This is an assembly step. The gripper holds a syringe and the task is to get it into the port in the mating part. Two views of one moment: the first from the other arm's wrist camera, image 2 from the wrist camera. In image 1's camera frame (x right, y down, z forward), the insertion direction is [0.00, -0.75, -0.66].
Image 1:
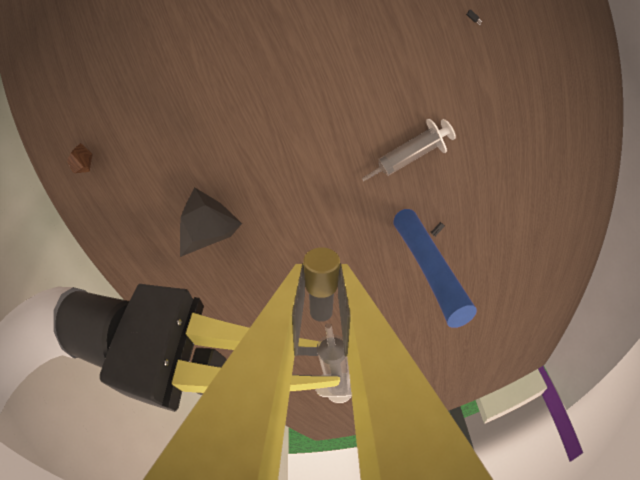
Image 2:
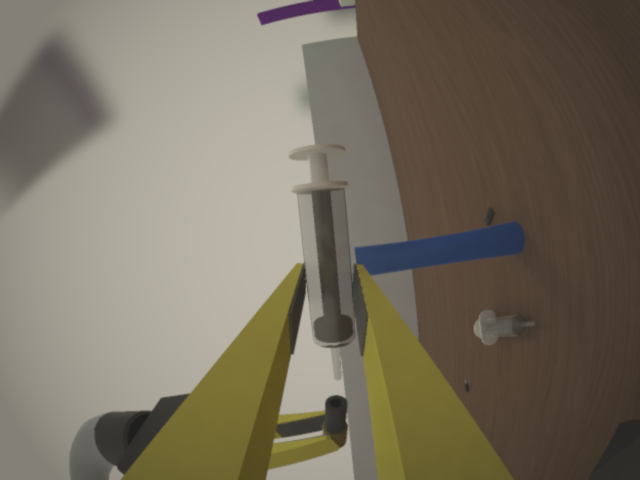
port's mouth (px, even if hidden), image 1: [321, 312]
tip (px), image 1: [328, 325]
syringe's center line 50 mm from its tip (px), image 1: [335, 364]
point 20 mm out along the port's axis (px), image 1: [321, 330]
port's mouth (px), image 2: [336, 403]
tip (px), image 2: [337, 378]
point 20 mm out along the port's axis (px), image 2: [337, 376]
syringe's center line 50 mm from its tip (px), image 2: [329, 283]
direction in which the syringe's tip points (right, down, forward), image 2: [0.10, 0.99, 0.12]
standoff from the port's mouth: 15.0 mm
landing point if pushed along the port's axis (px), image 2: [337, 397]
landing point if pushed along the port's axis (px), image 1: [329, 311]
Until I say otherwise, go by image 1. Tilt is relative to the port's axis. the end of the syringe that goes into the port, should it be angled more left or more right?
right
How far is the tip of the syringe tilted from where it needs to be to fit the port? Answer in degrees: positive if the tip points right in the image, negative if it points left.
-7.1°
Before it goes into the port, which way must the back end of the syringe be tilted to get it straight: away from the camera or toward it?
The back end must be tilted 5.1° away from the camera.
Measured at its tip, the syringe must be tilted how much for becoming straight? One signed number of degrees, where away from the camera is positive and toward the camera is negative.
-5.1°
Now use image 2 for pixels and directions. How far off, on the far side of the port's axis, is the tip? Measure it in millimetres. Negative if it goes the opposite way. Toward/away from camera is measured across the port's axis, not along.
+4.0
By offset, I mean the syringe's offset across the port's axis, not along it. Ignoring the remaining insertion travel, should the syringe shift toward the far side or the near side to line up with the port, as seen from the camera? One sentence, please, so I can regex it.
It should shift toward the near side.
